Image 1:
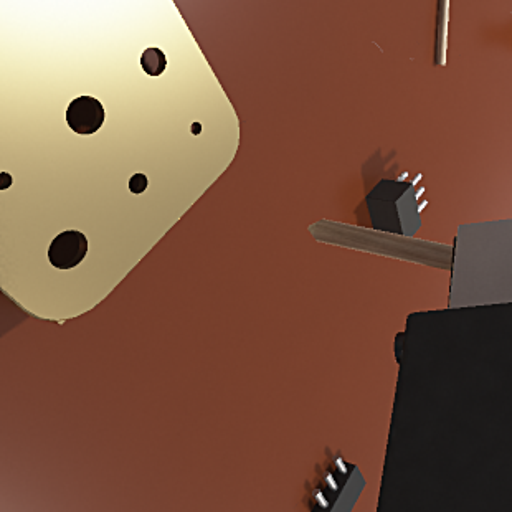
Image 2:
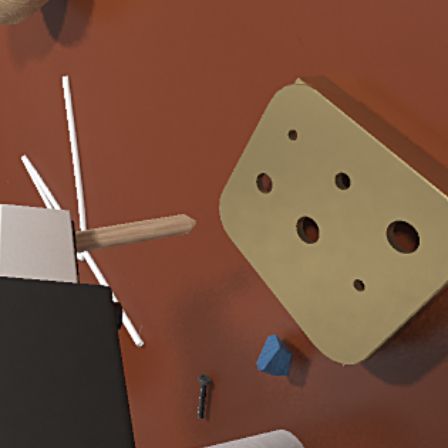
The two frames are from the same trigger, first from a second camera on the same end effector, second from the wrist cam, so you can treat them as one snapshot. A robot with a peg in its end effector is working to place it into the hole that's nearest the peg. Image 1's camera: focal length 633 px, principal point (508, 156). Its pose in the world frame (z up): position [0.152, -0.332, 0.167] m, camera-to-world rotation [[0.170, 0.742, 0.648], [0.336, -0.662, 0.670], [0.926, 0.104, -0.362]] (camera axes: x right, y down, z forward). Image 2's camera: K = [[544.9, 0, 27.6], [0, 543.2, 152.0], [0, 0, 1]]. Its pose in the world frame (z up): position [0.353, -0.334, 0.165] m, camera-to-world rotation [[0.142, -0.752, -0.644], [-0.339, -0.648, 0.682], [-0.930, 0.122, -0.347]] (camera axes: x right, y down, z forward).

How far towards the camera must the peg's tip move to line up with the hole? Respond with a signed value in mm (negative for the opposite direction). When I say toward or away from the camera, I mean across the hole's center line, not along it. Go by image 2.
-3
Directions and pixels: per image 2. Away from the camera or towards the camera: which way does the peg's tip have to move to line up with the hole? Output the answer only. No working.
Away
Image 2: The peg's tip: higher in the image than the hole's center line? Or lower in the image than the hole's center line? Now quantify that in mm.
3 mm lower
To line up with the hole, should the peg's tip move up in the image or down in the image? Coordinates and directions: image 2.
Up
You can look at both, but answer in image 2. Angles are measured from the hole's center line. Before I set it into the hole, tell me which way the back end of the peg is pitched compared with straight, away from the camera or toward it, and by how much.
Toward the camera by 2°
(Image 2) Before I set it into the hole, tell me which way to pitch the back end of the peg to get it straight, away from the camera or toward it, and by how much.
Away from the camera by 2°
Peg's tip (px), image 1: (310, 227)
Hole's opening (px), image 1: (138, 183)
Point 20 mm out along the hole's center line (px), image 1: (193, 192)
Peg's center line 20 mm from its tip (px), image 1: (385, 244)
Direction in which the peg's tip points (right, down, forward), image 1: [-0.93, -0.14, 0.33]
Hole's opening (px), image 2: (342, 181)
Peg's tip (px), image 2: (194, 222)
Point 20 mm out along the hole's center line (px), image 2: (294, 190)
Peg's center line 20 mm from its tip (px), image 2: (131, 233)
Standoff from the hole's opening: 59 mm
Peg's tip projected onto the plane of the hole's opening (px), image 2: (353, 190)
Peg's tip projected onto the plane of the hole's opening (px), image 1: (126, 195)
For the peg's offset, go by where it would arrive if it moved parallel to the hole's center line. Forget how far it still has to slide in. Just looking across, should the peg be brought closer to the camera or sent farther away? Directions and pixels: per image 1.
farther away
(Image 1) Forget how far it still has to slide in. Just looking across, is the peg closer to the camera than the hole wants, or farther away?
closer
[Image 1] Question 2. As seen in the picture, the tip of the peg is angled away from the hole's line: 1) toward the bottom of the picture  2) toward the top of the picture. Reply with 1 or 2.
2
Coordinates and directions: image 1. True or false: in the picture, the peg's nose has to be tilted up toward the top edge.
False
